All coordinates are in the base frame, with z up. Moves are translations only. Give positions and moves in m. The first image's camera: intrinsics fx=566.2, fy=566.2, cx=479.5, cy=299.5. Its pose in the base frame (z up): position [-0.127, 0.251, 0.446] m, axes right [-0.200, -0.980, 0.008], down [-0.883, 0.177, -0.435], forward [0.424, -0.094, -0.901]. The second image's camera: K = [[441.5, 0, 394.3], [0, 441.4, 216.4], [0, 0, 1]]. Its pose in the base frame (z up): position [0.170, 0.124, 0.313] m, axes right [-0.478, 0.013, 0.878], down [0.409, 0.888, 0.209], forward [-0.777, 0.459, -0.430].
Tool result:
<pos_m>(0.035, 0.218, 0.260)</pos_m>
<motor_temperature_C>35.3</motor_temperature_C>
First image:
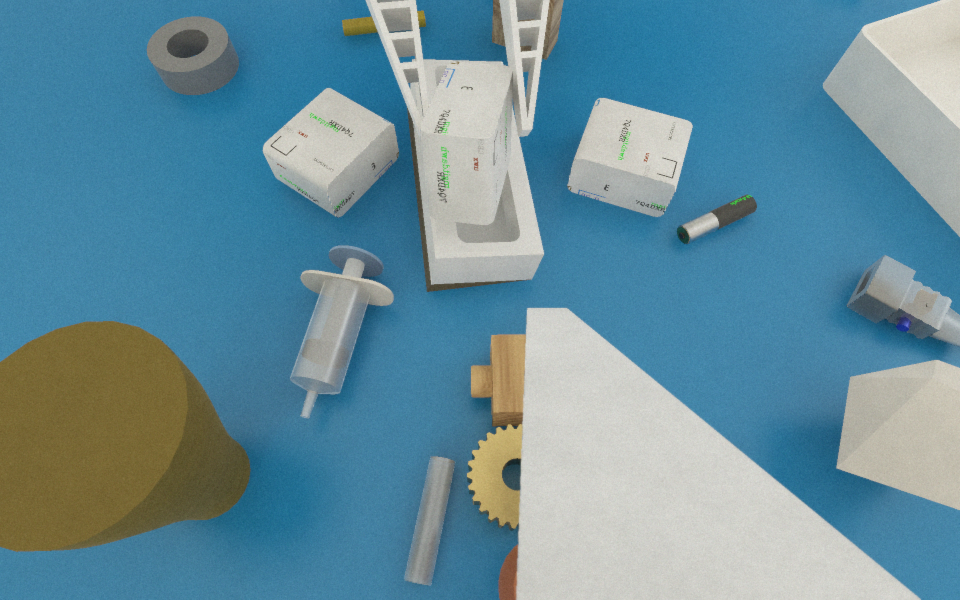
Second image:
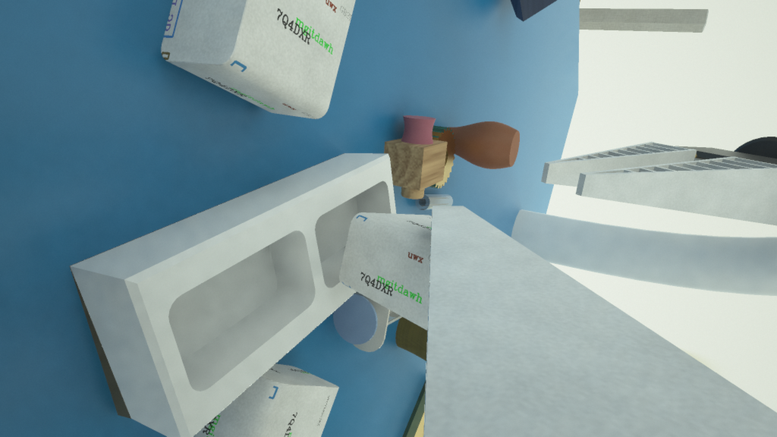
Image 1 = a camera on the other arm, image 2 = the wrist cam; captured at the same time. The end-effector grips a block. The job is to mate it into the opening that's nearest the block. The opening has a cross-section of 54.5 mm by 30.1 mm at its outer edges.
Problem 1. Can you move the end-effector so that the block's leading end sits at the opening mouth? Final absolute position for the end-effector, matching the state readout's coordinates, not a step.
(0.037, 0.212, 0.247)
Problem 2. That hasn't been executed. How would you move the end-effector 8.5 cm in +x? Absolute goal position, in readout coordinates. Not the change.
(0.120, 0.218, 0.260)
